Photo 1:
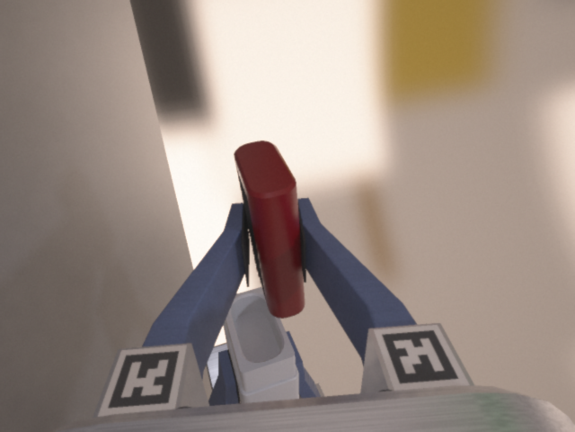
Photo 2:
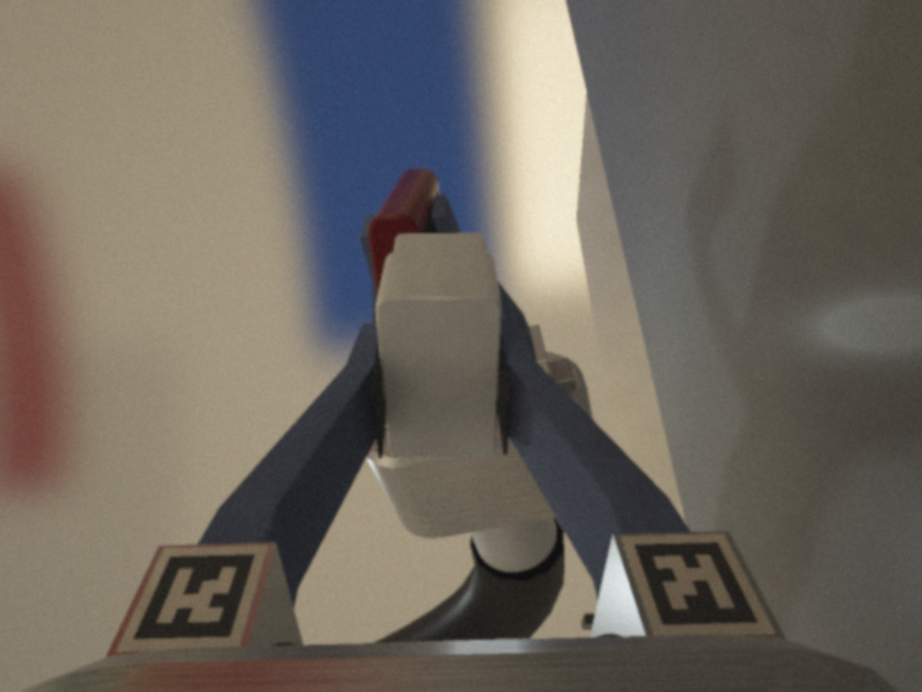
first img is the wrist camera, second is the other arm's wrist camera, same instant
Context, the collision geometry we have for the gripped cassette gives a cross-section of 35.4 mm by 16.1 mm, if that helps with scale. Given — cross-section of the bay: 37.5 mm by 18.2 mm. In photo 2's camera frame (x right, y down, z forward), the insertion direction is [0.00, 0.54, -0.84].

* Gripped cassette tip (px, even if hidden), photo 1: [279, 286]
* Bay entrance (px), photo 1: [255, 324]
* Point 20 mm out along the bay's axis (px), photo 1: [251, 294]
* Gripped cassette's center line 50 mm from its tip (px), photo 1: [267, 199]
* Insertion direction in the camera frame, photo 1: [0.04, 0.82, 0.57]
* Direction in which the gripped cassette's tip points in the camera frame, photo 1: [0.09, 0.76, 0.64]
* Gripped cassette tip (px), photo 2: [397, 270]
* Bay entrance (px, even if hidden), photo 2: [441, 304]
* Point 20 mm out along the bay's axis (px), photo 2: [441, 273]
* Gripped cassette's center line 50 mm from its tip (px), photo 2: [417, 222]
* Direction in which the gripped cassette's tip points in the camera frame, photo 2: [-0.08, 0.49, -0.87]
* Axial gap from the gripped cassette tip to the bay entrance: 0.017 m
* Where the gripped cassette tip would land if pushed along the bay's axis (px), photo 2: [393, 296]
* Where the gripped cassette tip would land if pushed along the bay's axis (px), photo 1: [281, 311]

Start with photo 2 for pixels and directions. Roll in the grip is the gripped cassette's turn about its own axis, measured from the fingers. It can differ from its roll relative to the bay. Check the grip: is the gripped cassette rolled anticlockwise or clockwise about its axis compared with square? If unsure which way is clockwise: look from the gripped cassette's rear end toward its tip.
Anticlockwise

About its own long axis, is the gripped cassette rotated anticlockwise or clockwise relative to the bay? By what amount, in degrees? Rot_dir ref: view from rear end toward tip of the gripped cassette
Clockwise, 4°

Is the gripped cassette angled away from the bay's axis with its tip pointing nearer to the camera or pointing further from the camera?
Nearer

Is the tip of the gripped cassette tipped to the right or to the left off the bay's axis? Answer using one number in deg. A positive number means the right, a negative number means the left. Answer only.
-5

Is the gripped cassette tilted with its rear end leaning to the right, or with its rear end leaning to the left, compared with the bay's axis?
Right

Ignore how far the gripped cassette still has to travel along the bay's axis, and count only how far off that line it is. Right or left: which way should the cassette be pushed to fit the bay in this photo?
It should be pushed to the right.

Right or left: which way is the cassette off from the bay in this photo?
It's off to the left.

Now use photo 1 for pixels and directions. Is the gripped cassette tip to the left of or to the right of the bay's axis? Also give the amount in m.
Right, 0.013 m

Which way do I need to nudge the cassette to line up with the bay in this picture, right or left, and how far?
Left, 13 mm

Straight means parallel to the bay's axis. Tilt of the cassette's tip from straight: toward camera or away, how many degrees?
Away, 5°

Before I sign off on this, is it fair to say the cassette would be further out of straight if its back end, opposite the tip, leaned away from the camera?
No
